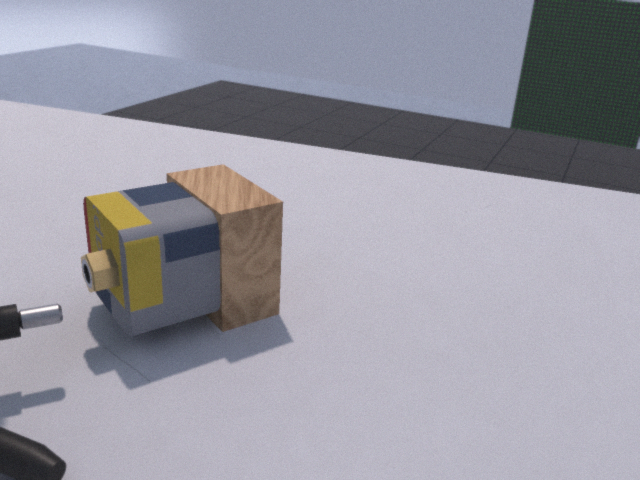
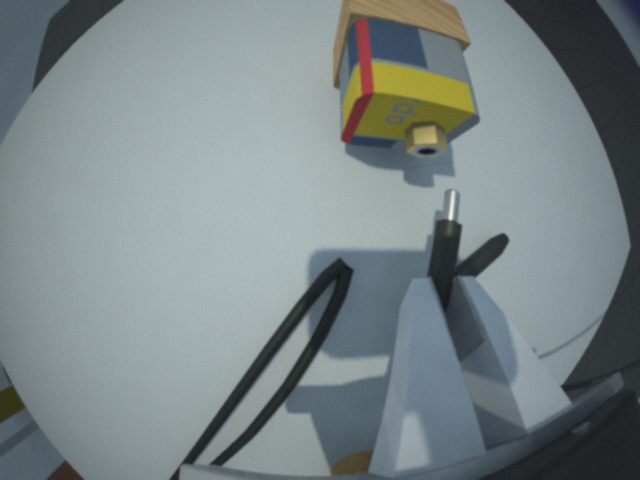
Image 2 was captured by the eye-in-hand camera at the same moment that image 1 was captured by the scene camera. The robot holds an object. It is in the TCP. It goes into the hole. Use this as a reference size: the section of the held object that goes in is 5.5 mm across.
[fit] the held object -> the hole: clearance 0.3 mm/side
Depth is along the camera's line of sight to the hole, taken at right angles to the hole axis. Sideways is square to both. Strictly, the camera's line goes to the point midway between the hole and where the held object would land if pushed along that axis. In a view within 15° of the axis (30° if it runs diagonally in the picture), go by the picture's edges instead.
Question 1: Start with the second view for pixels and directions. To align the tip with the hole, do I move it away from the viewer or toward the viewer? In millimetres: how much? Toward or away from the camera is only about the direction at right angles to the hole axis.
toward, 9.3 mm
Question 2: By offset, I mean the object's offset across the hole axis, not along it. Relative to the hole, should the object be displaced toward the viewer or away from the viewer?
Toward the viewer
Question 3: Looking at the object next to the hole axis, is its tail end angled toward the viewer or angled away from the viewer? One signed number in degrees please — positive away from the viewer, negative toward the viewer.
-5
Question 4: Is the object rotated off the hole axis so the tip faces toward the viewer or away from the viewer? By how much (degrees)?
away, 5 deg
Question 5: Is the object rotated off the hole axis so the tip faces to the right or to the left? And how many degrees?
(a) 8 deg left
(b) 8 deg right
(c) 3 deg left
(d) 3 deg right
b
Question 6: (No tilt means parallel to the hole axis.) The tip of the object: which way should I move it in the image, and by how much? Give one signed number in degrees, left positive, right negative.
8°
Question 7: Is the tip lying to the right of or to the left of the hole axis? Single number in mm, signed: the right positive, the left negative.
7.5
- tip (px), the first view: [62, 312]
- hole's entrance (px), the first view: [87, 273]
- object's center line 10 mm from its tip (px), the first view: [22, 319]
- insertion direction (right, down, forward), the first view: [0.81, -0.21, 0.54]
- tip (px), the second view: [452, 190]
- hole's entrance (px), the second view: [426, 151]
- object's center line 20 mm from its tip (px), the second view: [445, 250]
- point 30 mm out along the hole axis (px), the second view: [430, 249]
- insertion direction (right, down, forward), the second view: [0.01, -1.00, -0.01]
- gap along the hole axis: 10.8 mm
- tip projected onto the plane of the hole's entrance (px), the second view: [450, 160]
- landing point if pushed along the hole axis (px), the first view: [100, 302]
